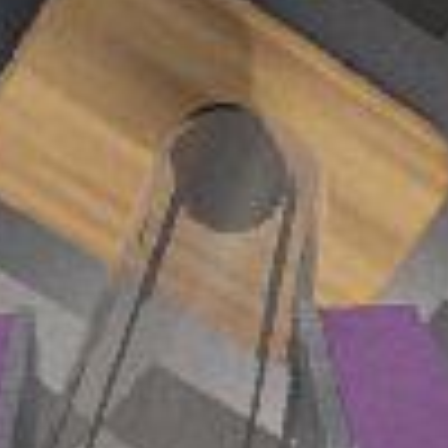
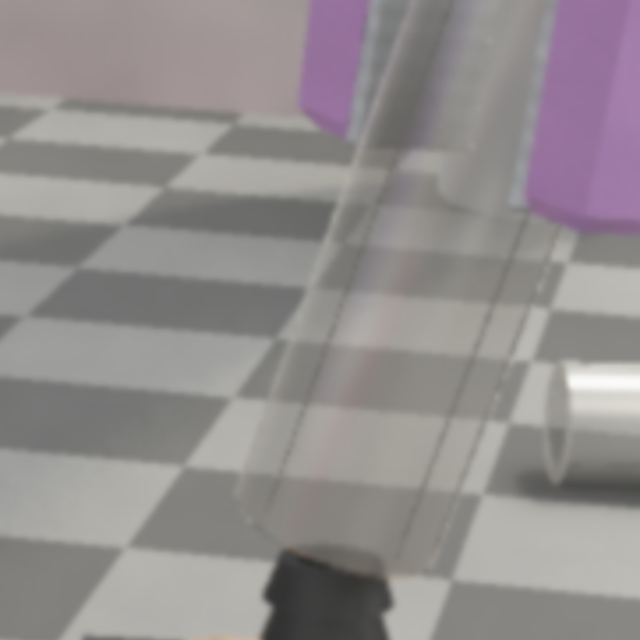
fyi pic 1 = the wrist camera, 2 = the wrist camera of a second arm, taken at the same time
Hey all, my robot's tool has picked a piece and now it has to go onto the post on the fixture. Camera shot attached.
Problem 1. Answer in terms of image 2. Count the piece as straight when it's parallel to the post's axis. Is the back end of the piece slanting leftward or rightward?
It slants rightward.
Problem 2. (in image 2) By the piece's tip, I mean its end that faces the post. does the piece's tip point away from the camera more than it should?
yes
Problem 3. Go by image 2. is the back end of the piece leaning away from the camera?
no
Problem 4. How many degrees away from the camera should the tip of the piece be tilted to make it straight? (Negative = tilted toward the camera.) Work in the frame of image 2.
-4°
